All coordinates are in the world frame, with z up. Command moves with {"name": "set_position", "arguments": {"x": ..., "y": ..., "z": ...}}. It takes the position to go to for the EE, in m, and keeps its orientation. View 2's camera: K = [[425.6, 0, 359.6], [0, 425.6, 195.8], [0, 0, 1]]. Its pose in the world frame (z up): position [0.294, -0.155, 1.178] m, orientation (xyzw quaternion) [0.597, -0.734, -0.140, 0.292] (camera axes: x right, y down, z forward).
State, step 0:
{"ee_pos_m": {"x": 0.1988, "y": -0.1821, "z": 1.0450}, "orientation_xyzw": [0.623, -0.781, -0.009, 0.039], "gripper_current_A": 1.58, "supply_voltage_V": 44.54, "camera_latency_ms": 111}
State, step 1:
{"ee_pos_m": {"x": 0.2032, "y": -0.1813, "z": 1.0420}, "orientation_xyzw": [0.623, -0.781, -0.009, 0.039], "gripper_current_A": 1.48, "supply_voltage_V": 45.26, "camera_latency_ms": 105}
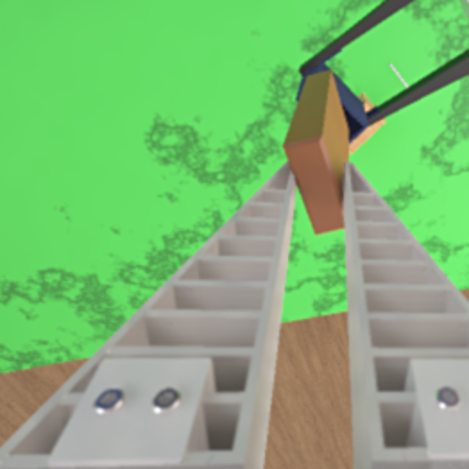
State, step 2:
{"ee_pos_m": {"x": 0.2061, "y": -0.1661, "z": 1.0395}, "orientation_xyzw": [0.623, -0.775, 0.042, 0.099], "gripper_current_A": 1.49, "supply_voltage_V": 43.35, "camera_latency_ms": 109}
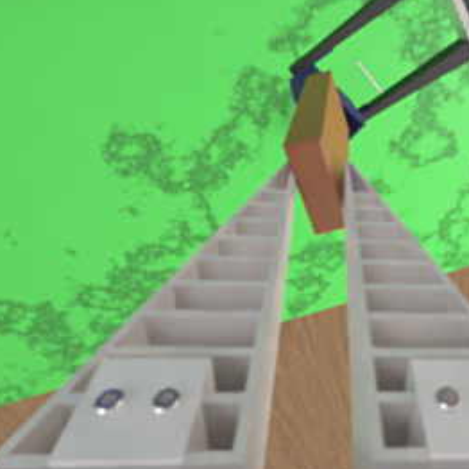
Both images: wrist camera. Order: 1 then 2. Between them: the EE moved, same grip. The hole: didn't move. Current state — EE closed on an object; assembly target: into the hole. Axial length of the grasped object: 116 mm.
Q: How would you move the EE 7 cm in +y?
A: {"name": "set_position", "arguments": {"x": 0.2061, "y": -0.0961, "z": 1.0395}}
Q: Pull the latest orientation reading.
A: [0.623, -0.775, 0.042, 0.099]
